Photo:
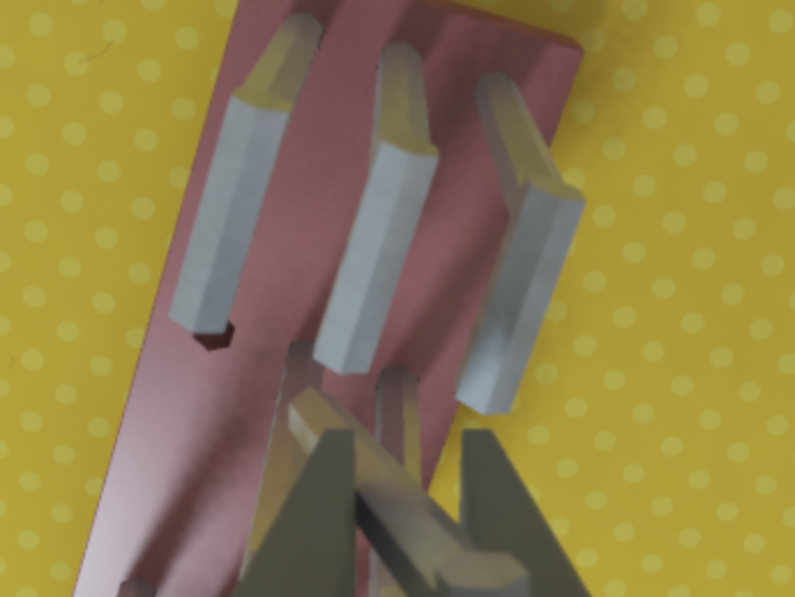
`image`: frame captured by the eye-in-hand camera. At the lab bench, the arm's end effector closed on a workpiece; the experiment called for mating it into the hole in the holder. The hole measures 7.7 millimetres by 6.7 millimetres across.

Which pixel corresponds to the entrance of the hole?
(213, 331)
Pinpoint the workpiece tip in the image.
(311, 412)
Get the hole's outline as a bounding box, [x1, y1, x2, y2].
[192, 312, 235, 351]
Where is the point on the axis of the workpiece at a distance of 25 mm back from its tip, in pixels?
(356, 466)
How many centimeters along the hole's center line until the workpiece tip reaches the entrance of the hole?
3.4 cm
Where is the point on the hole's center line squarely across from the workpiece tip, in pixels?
(169, 448)
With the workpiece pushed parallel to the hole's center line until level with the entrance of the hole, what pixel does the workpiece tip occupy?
(328, 301)
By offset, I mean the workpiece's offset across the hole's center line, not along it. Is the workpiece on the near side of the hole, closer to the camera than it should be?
Yes
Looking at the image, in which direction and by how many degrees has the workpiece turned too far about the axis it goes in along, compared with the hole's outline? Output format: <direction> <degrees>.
counterclockwise 17
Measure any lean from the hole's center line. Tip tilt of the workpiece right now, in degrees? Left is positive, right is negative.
+12°
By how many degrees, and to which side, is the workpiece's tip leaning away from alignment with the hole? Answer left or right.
12 degrees, left
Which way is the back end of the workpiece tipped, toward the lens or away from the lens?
Toward the lens
